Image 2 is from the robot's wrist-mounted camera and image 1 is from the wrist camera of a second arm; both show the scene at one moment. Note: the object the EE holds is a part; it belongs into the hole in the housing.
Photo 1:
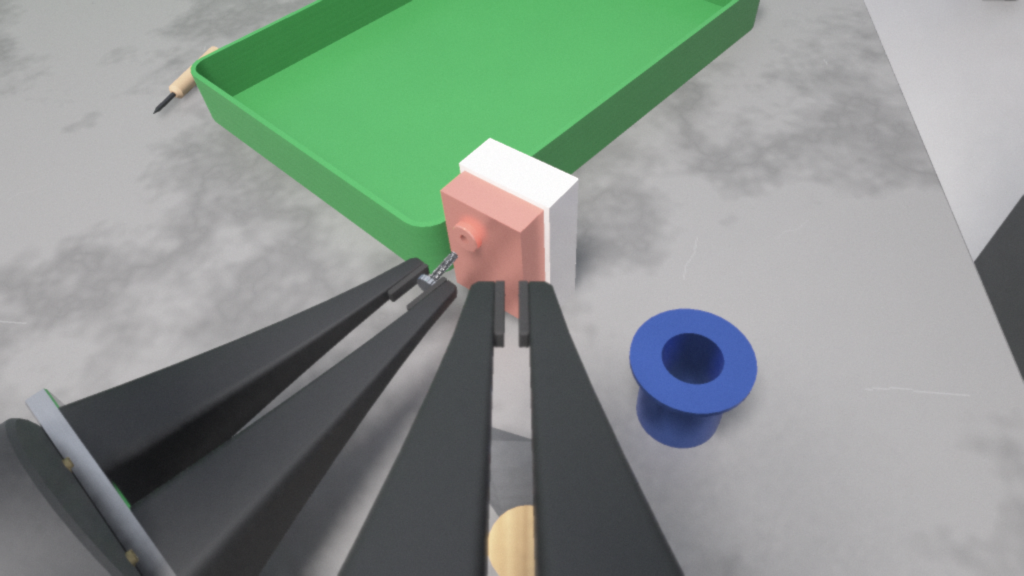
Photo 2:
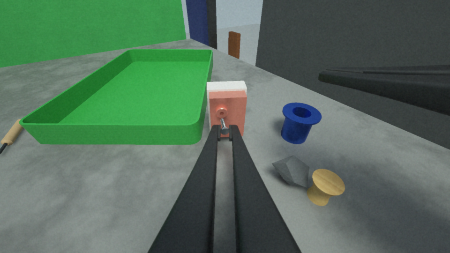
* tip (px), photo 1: [454, 254]
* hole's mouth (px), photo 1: [464, 239]
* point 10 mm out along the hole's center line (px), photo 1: [444, 257]
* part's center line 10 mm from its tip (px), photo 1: [436, 274]
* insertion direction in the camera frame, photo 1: [0.62, -0.63, 0.48]
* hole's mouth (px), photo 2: [221, 113]
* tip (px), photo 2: [221, 119]
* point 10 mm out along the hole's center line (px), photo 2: [222, 120]
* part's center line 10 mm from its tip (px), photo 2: [223, 126]
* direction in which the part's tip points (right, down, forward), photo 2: [-0.17, -0.64, 0.75]
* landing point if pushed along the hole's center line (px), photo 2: [221, 116]
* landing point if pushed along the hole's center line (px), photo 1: [464, 245]
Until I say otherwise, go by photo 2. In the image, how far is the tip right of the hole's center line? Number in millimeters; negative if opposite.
-0.5
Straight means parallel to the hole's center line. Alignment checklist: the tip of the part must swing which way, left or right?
right
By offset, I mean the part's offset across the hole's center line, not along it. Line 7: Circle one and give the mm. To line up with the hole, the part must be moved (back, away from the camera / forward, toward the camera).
Forward, toward the camera, 3.1 mm
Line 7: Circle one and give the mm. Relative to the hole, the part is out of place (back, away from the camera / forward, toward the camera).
Back, away from the camera, 3.1 mm
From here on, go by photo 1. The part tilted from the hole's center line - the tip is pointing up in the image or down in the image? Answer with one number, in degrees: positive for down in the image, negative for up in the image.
-4.3
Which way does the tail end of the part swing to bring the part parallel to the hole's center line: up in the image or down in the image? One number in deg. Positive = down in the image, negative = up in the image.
-4.3
